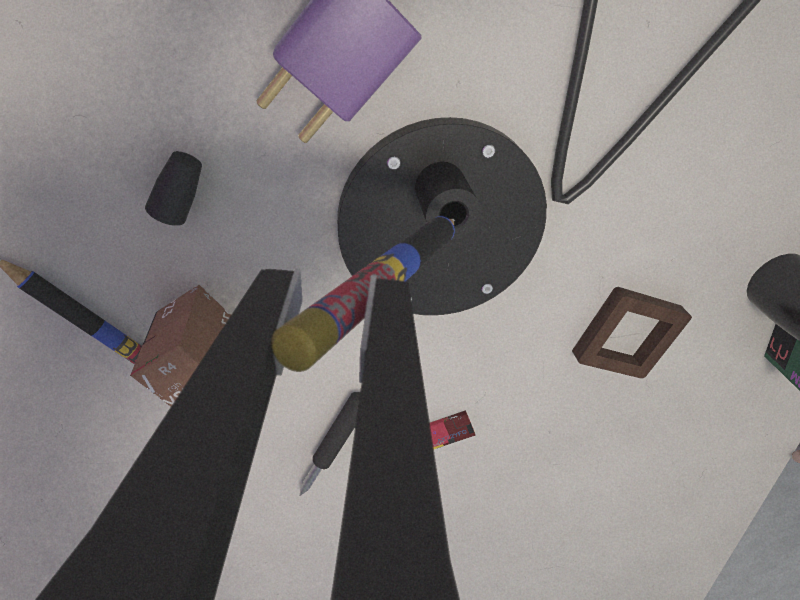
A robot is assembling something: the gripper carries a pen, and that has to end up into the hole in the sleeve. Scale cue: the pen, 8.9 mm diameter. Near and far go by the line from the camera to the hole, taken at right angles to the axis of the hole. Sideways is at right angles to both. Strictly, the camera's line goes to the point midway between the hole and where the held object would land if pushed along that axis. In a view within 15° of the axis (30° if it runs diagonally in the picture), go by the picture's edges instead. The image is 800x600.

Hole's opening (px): [453, 215]
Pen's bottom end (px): [453, 220]
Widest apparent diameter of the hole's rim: 27 px
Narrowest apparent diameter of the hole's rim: 24 px
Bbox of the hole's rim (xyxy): [440, 202, 466, 227]
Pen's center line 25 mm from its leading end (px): [431, 237]
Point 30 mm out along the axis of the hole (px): [472, 254]
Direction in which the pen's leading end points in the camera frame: [0.34, -0.33, 0.88]
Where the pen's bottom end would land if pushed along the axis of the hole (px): [444, 202]
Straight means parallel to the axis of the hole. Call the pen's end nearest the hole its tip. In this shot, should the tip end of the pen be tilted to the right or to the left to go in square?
It should be tilted to the left.
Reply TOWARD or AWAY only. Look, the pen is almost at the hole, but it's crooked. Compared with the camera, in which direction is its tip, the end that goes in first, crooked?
AWAY
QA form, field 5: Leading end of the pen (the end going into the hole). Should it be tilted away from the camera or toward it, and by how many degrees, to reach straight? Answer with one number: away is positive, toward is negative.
-24.3°
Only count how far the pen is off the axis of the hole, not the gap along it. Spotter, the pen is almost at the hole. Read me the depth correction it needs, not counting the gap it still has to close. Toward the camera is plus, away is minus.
-6.3 mm
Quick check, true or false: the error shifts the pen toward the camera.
True
